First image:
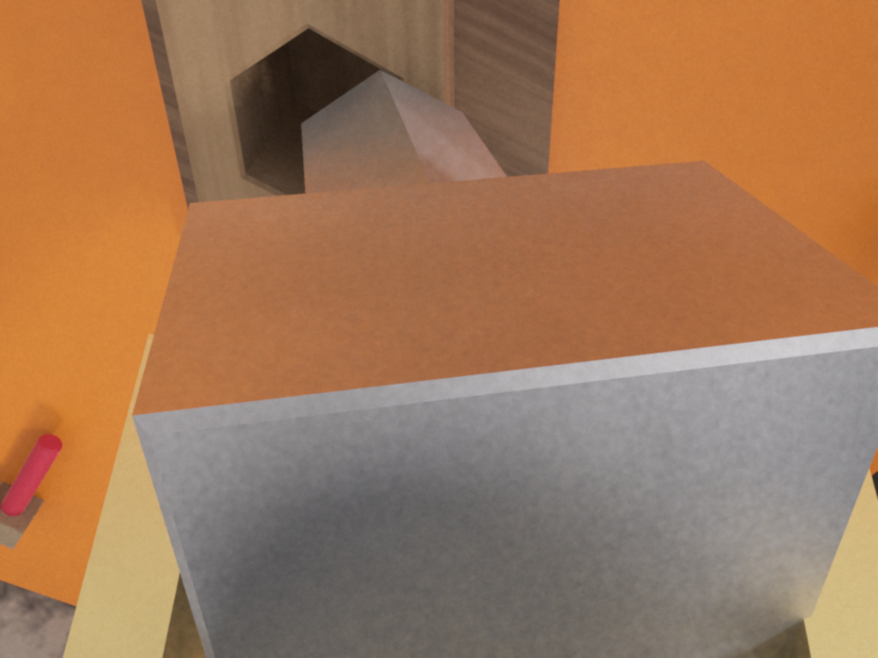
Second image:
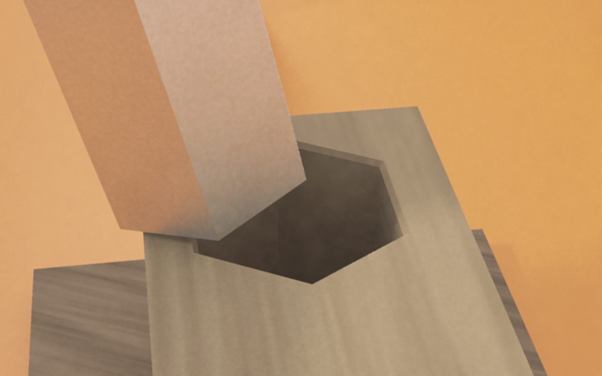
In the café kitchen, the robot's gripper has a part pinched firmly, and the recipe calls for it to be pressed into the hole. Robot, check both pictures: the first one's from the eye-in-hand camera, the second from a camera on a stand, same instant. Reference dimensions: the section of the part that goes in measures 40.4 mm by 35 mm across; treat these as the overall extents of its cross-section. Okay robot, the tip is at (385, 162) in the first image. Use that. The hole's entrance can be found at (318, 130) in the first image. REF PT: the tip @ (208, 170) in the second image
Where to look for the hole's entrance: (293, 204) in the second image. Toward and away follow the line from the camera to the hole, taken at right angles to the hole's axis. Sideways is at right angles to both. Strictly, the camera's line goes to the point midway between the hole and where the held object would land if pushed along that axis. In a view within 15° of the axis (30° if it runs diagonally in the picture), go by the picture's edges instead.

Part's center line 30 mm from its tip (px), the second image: (163, 39)
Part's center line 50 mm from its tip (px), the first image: (419, 264)
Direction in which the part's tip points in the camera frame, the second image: [0.21, 0.74, 0.63]
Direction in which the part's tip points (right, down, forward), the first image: [-0.17, -0.53, 0.83]
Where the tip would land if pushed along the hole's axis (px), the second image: (209, 193)
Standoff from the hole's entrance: 5.4 mm

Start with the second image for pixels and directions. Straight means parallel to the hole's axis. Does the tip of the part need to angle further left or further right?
Further left

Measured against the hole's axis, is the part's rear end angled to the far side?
No

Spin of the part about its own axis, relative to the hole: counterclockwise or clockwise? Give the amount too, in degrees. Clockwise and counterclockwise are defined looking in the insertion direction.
0°

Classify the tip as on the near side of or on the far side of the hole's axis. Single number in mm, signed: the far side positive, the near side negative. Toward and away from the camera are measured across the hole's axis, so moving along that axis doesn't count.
3.9
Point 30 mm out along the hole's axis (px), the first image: (289, 182)
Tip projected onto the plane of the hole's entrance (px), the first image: (388, 154)
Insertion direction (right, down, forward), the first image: [0.05, -0.56, 0.83]

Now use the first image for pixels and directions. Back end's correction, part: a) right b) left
b

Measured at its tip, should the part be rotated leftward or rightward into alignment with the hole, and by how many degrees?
Rightward, 11°
